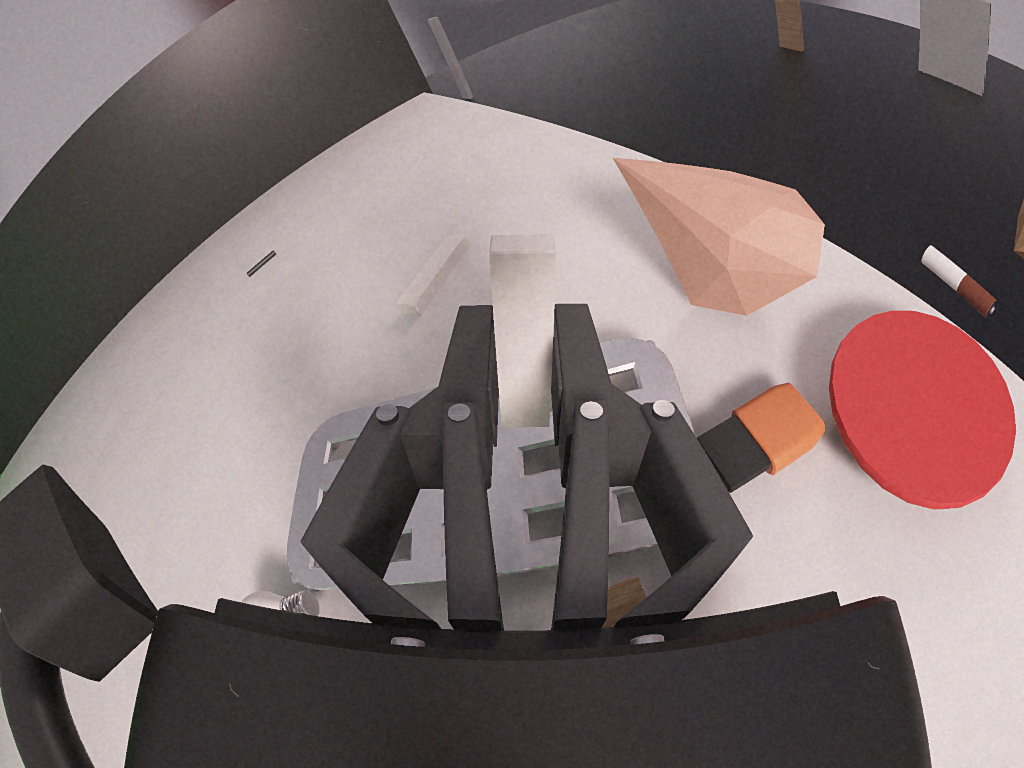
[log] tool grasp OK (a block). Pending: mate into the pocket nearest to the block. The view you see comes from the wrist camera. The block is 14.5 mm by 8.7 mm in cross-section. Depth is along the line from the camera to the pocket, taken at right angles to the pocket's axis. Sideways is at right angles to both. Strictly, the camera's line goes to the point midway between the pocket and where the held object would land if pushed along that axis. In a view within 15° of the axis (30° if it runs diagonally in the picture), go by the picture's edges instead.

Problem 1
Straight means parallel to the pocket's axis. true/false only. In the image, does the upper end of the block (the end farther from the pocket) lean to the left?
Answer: false

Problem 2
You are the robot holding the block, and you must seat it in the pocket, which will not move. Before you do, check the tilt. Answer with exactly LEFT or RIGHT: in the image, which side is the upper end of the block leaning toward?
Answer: RIGHT

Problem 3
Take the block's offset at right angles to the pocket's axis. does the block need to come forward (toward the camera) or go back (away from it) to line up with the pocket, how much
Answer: forward, 3.5 mm

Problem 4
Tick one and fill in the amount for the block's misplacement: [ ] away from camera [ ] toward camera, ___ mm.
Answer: Away from camera, 3.5 mm

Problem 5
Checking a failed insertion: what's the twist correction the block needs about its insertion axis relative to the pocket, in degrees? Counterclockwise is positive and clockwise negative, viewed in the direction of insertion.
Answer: 3°
